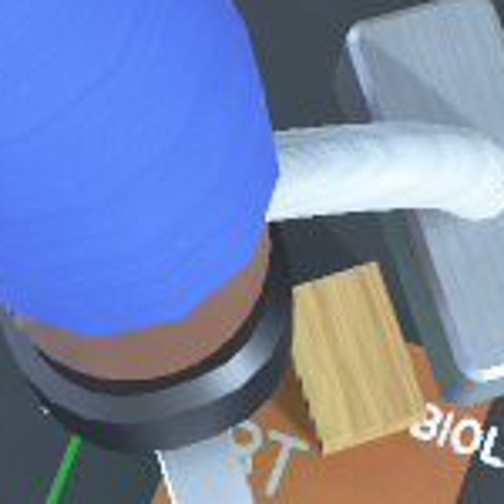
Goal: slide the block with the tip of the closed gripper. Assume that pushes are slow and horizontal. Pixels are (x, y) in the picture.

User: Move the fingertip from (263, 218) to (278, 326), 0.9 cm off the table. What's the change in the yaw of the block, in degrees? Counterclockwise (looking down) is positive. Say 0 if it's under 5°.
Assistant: 18
